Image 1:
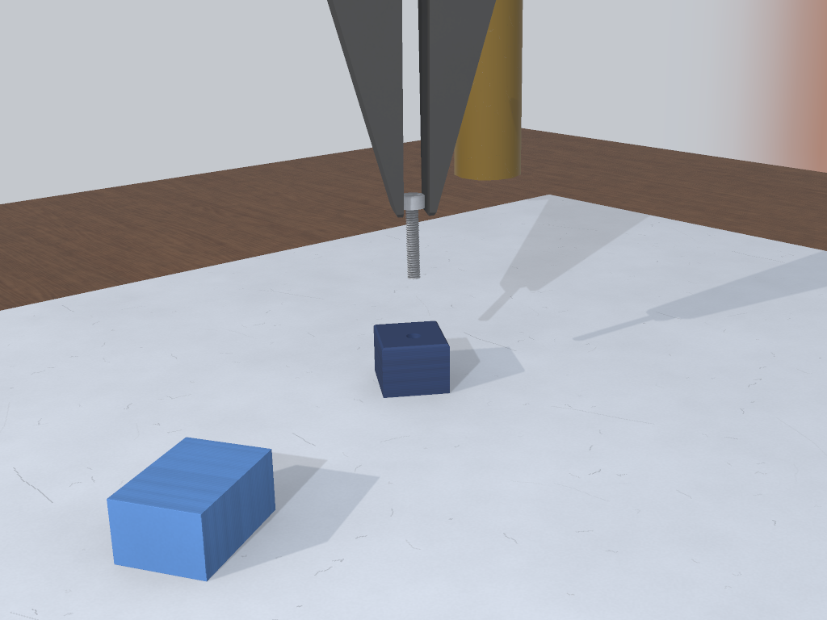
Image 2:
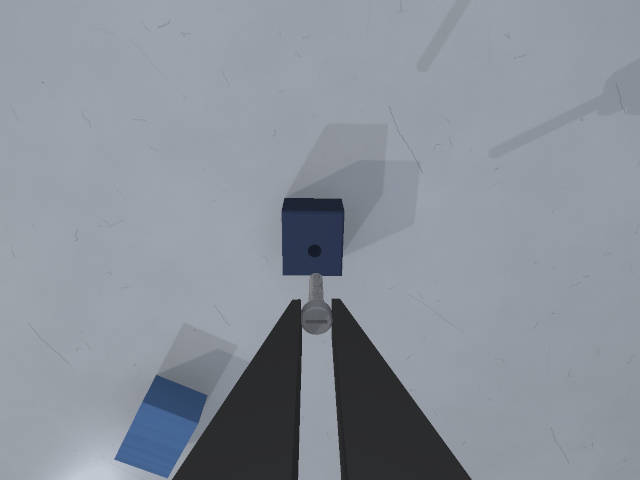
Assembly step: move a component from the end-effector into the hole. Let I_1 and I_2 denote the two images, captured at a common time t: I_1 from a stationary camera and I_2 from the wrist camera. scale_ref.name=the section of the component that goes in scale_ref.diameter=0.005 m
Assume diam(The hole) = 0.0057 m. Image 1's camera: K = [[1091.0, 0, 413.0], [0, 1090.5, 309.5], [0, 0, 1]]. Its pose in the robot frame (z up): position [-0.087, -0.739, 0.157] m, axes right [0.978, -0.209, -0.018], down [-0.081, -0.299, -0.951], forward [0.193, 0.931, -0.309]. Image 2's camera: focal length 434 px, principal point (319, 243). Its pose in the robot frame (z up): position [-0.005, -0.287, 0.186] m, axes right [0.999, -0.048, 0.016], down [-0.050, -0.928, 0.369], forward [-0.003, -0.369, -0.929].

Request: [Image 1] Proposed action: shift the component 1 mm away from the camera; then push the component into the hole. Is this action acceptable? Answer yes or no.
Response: No. Swing the component's back end 2° towards the camera, pivoting on its tip. Then make that move, and push it straight in.
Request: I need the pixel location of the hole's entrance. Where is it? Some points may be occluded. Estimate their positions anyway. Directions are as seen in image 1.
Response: (413, 335)
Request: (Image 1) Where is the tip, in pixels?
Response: (413, 278)
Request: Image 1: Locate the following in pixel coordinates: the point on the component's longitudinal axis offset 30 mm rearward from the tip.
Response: (411, 198)
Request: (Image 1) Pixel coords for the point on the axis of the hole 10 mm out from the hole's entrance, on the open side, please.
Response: (413, 310)
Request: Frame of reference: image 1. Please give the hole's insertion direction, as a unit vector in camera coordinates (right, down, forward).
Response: [0.02, 0.95, 0.31]
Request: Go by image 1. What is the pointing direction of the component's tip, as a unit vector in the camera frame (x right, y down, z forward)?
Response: [0.03, 0.96, 0.27]
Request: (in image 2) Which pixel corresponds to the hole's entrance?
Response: (314, 251)
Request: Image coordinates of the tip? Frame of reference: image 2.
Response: (315, 278)
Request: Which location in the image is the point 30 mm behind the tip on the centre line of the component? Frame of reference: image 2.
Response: (316, 319)
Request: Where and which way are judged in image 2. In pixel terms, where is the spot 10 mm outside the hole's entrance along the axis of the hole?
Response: (314, 260)
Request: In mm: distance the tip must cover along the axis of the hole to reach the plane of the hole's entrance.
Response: 23 mm
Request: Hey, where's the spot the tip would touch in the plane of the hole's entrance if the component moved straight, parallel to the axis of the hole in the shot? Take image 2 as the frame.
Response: (315, 253)
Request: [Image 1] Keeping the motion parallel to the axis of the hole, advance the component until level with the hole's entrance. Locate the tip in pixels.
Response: (414, 336)
